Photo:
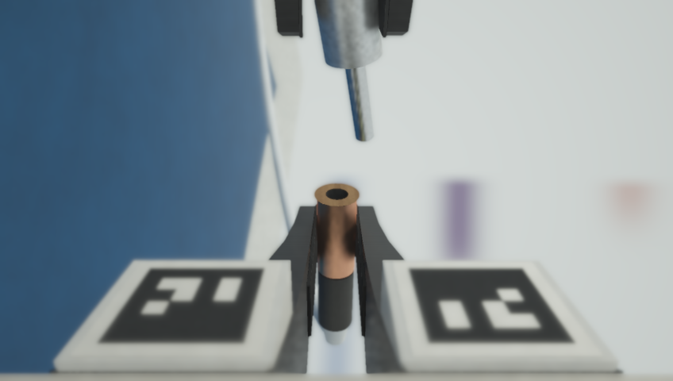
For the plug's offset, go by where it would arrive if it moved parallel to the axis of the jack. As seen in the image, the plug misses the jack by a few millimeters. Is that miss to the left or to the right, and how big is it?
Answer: To the right, 5.5 mm
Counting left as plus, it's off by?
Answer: -5.5 mm
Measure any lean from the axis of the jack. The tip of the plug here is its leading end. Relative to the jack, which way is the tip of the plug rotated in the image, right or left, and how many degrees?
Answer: Right, 9 degrees
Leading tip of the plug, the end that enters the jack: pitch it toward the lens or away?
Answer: Toward the lens
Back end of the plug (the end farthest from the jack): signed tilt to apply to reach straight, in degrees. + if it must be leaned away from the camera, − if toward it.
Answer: 9°
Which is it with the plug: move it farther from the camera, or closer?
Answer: Move it closer to the camera, 5.2 mm.
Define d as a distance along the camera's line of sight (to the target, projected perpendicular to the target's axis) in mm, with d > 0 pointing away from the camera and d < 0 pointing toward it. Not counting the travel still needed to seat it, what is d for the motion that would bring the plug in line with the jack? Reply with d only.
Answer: -5.2
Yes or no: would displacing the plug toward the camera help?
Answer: Yes
